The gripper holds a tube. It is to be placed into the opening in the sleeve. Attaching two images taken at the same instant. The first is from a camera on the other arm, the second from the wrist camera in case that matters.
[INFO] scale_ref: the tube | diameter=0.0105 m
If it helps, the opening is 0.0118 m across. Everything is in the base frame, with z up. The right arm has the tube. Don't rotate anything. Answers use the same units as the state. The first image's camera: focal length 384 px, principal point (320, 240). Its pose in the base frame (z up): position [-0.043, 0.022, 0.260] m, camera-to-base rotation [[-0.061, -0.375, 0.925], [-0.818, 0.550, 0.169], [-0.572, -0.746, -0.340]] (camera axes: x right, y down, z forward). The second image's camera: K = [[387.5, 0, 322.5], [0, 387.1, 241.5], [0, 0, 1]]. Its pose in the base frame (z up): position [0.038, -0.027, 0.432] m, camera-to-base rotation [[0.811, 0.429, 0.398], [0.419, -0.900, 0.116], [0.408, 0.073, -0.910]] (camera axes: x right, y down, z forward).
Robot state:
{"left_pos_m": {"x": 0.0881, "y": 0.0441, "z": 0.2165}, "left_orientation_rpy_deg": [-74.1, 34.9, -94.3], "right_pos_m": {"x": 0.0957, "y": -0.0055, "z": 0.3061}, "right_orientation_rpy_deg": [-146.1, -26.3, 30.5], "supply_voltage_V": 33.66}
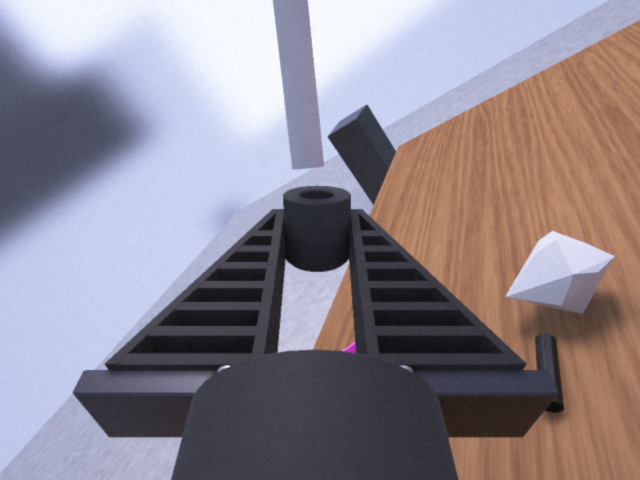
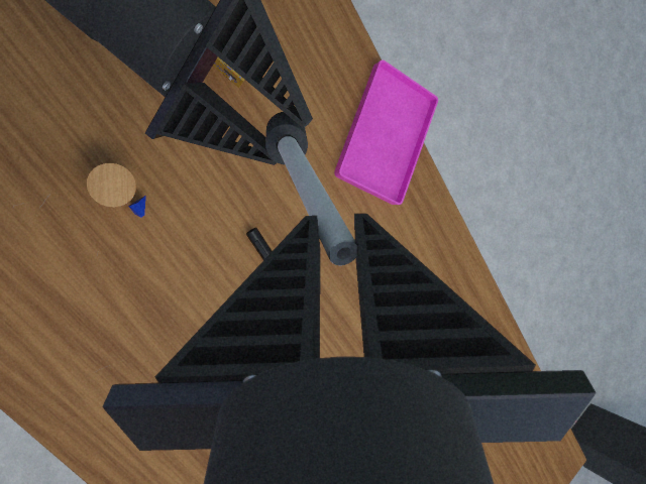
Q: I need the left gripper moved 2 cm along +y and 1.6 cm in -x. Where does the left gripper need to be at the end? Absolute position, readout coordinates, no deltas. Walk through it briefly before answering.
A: Now at {"x": 0.0881, "y": 0.0441, "z": 0.2165}
Move by {"x": -0.0160, "y": 0.0200, "z": 0.0000}
x: 0.0881 - 0.0160 = 0.0721
y: 0.0441 + 0.0200 = 0.0641
z: 0.2165 + 0.0000 = 0.2165
Answer: {"x": 0.0721, "y": 0.0641, "z": 0.2165}
